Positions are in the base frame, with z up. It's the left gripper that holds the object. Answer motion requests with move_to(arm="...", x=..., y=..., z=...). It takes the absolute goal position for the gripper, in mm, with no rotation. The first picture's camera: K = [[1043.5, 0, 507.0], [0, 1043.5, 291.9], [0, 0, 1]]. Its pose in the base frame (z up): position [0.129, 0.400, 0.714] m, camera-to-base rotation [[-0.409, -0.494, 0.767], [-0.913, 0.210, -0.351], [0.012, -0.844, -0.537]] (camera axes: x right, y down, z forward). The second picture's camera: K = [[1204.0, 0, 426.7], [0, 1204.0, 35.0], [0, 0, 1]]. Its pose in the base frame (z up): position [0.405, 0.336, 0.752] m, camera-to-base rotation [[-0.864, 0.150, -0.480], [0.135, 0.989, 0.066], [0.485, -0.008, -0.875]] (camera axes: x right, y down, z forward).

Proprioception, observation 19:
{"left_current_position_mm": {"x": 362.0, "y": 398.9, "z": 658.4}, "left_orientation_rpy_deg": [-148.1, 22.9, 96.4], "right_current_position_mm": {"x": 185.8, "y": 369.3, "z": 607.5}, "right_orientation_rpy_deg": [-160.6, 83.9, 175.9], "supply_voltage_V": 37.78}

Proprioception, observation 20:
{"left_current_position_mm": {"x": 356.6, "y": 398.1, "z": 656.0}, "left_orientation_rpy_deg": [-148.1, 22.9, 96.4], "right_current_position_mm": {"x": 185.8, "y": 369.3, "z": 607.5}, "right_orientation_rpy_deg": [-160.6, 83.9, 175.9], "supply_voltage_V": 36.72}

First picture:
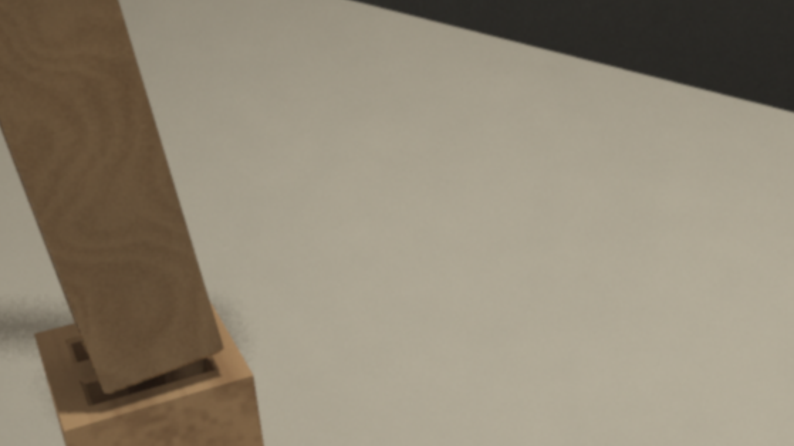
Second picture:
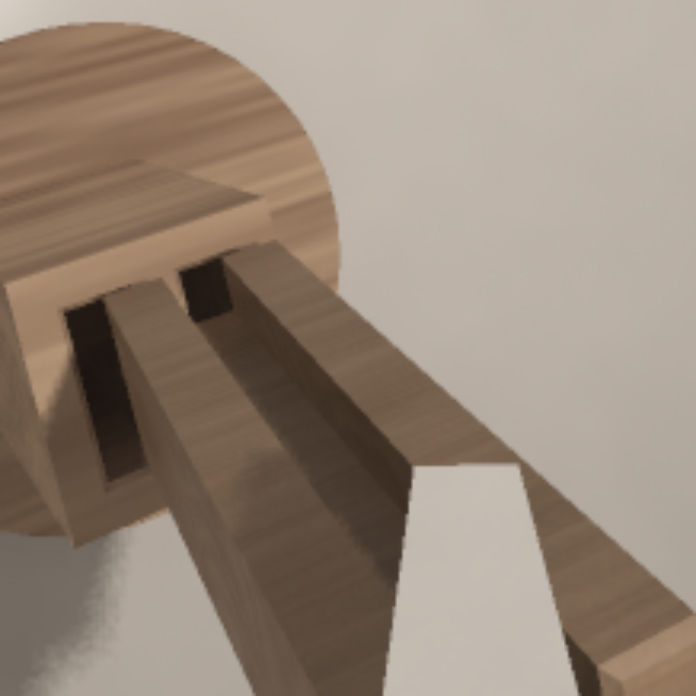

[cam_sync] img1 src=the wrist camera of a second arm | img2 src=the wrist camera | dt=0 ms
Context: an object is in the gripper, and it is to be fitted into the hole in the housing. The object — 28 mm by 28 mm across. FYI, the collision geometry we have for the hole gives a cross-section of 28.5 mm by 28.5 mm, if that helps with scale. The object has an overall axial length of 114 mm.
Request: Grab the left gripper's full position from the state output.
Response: {"x": 356.6, "y": 398.1, "z": 656.0}

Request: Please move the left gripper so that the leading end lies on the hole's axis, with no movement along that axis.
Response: move_to(arm="left", x=361.8, y=400.9, z=656.0)

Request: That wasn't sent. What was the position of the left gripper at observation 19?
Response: {"x": 362.0, "y": 398.9, "z": 658.4}

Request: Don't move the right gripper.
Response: move_to(arm="right", x=185.8, y=369.3, z=607.5)
